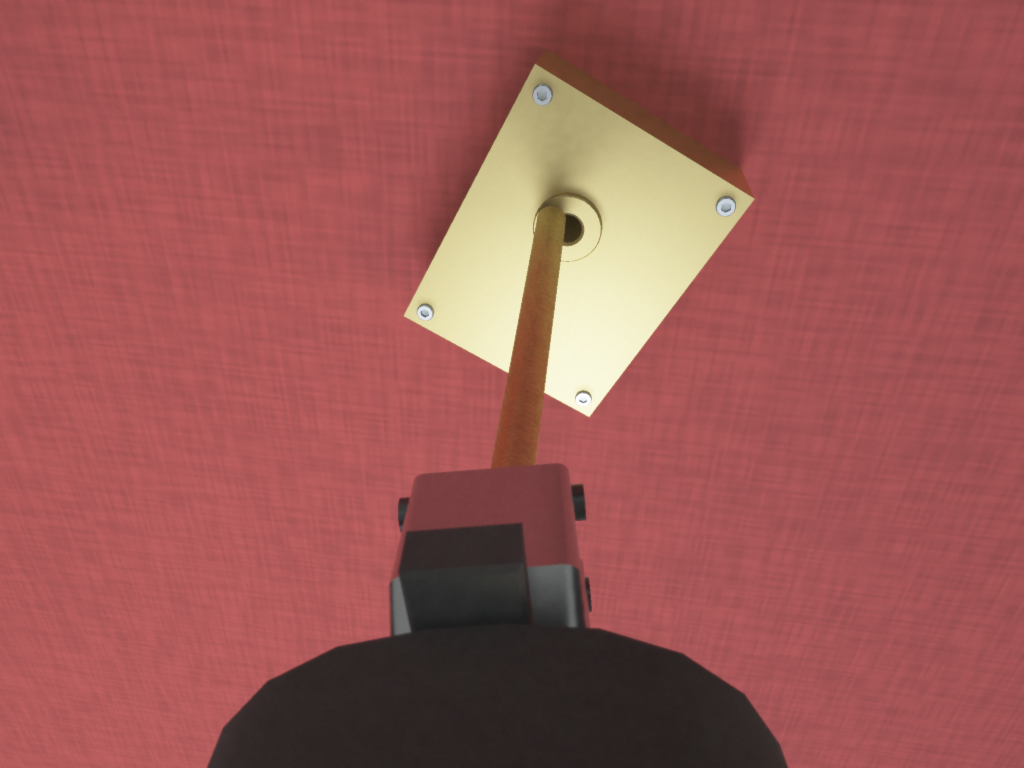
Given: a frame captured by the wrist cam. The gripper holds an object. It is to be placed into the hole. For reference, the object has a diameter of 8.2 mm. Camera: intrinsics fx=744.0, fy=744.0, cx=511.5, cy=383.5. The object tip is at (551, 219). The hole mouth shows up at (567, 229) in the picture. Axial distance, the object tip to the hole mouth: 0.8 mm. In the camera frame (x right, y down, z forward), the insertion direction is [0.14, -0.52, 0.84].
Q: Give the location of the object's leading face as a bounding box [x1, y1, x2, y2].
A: [537, 206, 565, 232]

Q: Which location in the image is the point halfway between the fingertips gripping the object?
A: (512, 547)

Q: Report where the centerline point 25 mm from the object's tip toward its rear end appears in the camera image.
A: (544, 265)

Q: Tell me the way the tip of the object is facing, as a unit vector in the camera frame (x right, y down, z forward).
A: [0.11, -0.64, 0.76]

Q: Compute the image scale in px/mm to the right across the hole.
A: 3.5

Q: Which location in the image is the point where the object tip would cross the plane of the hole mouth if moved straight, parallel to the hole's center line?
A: (551, 218)

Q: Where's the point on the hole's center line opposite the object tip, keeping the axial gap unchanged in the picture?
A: (566, 230)

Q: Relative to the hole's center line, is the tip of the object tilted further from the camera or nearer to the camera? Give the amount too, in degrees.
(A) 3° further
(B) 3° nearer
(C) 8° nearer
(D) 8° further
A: C

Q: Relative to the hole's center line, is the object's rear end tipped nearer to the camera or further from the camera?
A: further

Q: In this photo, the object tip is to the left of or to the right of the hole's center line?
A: left

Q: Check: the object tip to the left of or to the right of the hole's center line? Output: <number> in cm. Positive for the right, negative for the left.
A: -0.5

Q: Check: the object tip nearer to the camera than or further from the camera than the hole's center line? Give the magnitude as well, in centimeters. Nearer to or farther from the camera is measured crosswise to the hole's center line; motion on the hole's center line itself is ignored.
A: 0.2 cm nearer

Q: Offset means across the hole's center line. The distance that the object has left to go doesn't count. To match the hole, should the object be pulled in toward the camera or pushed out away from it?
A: Pushed out
